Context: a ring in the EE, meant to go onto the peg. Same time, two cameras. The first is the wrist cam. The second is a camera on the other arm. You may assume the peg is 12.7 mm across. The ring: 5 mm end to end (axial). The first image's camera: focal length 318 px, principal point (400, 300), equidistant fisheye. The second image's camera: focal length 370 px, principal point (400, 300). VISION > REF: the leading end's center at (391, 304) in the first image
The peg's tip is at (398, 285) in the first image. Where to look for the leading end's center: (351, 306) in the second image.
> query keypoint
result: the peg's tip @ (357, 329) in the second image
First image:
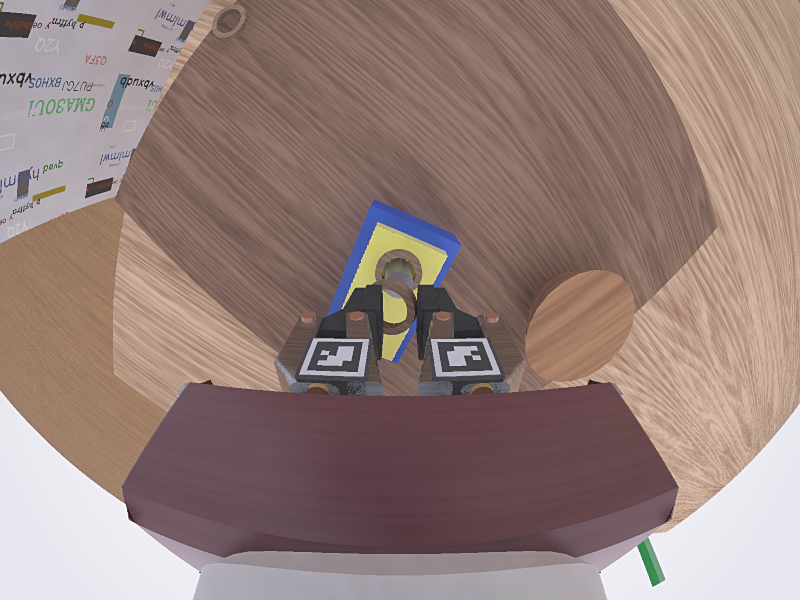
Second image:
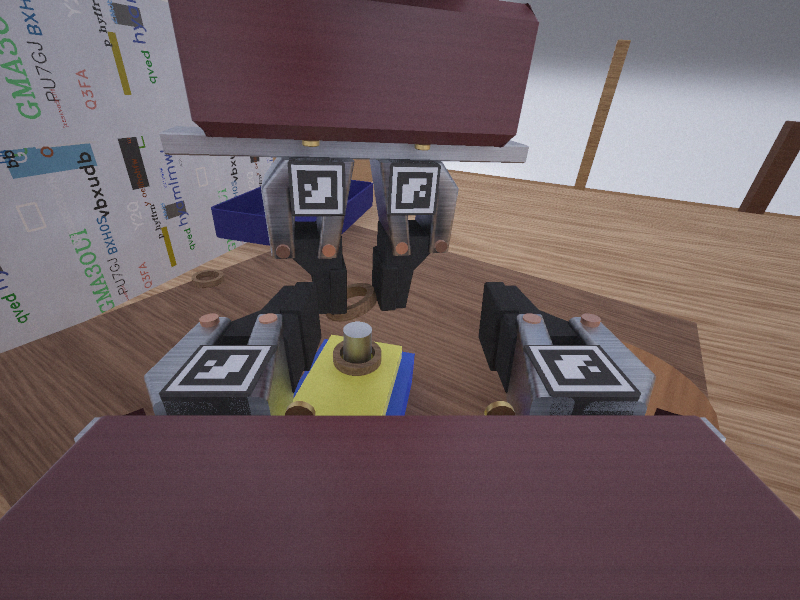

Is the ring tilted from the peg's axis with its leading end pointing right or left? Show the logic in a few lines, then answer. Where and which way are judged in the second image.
Leading end at (351, 306)
10 mm back along its center line: (343, 285)
If it were straight, that would be at (351, 285)
The difference has a component of 8.1 px left
At about 2.49 px/mm, that's 8.1 / 2.49 = 3.3 mm
Its tail end leans asin(3.3 / 10) = 19° that way, so its leading end points right
Final answer: Right

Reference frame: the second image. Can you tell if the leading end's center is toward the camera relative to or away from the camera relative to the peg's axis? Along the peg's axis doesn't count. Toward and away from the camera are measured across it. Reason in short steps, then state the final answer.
The second image: leading end at (351, 306), peg at (357, 329)
The first image: leading end at (391, 304), peg at (398, 285)
Let g be the gap along the axis, d the offset away from the second image's camera, and s the offset to the right in the second image
s ≈ -2.5 mm
In the second image it looks 9.7 mm out along the axis: 0.82 g + 0.58 d + 0.01 s = 9.7
In the first image it looks 7.8 mm out along the axis: 0.41 g - 0.91 d + 0.11 s = 7.8
Solving: g = 13.8 mm, d = -2.7 mm
Final answer: Toward
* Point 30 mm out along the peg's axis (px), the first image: (398, 320)
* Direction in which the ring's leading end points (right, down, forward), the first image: [0.32, -0.35, 0.88]
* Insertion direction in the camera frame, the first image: [0.00, -0.45, 0.89]
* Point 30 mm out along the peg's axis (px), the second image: (358, 268)
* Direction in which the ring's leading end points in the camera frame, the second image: [0.27, 0.84, 0.48]
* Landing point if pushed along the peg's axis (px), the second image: (351, 333)
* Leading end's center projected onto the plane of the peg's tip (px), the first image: (392, 290)
